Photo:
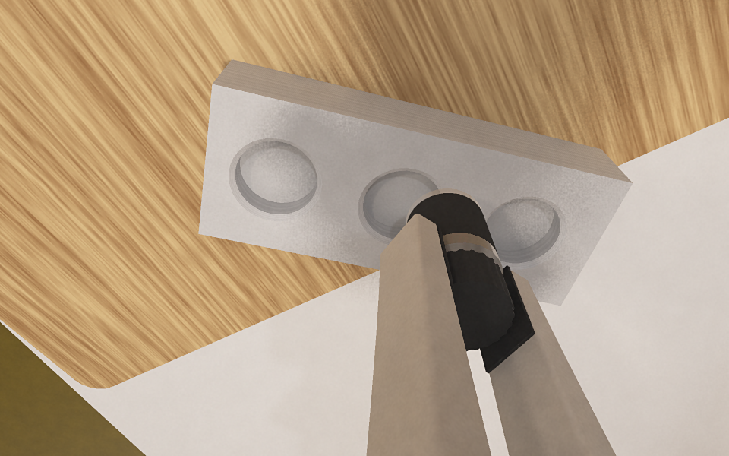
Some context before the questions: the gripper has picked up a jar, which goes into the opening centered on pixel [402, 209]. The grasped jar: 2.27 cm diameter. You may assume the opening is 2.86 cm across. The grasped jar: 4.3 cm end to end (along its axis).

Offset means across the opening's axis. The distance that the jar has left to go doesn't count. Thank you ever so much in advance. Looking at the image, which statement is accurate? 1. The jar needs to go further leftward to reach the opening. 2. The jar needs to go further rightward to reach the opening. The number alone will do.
1

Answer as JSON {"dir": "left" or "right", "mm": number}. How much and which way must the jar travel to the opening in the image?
{"dir": "left", "mm": 12}

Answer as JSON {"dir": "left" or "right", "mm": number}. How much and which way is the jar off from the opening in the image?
{"dir": "right", "mm": 12}

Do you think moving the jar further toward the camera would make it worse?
Yes
